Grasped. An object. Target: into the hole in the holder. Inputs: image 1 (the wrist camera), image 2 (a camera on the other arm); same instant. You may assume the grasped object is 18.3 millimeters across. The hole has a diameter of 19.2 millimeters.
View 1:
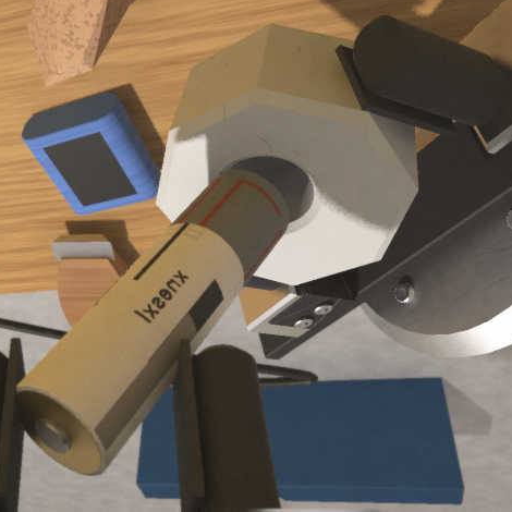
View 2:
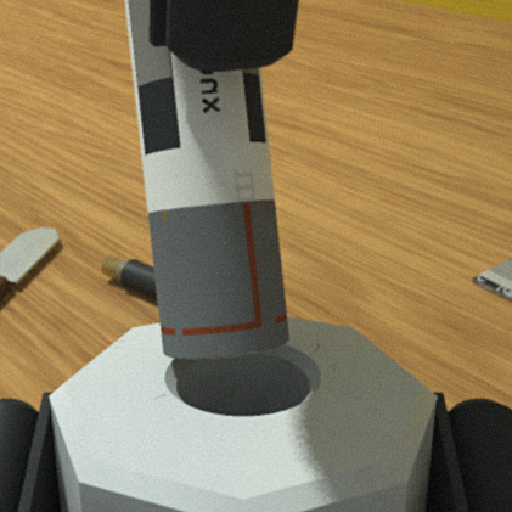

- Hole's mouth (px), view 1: (265, 197)
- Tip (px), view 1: (248, 207)
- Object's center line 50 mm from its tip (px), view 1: (112, 366)
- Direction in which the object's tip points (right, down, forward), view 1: [0.58, -0.53, 0.62]
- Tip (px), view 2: (226, 347)
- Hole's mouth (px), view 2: (243, 374)
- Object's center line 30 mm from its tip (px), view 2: (204, 140)
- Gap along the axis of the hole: 2.9 mm
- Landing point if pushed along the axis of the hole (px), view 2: (226, 365)
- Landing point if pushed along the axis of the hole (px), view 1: (249, 198)

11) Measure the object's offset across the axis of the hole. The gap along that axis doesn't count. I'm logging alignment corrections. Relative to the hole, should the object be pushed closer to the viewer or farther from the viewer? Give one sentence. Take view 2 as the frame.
It should be pushed closer to the viewer.

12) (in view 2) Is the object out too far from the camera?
Yes

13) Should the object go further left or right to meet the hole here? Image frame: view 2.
right

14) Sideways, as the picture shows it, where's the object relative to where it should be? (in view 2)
Too far left

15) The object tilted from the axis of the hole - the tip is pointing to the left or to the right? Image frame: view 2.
Right

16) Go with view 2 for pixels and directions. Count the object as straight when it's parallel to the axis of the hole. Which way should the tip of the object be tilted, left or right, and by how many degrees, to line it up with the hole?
Left, 6 degrees

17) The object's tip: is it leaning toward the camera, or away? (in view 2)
toward

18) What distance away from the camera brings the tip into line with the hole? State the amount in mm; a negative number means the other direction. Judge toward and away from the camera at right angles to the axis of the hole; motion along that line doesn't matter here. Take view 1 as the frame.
-0.9
